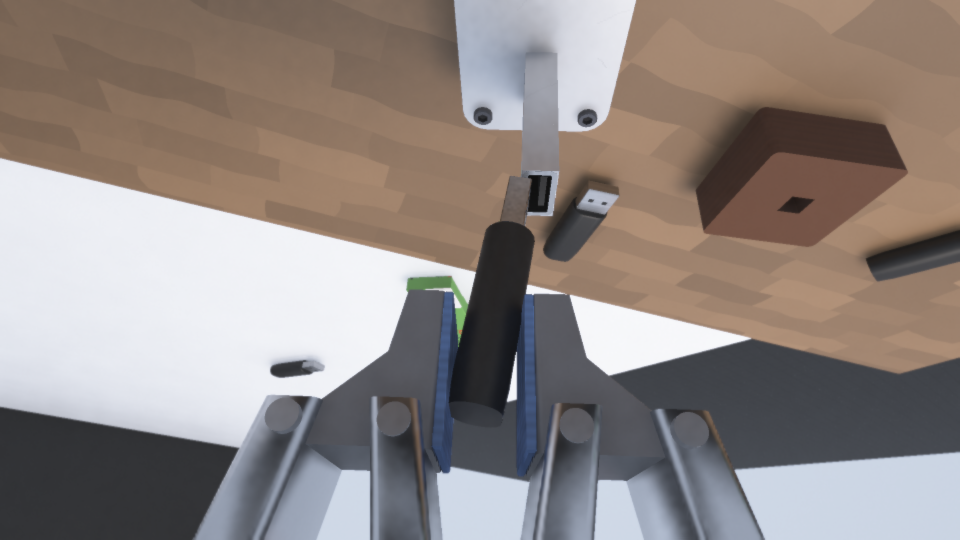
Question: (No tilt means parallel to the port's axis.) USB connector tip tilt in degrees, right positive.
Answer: 7

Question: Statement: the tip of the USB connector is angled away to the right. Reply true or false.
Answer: true

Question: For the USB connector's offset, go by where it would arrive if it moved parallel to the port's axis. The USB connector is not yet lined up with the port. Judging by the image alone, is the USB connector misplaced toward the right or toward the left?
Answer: Toward the left

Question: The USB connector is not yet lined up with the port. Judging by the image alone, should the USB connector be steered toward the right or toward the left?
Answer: Toward the right

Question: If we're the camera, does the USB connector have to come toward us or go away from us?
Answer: away from us

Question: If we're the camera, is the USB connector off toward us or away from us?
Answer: toward us

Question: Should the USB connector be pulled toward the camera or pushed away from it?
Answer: pushed
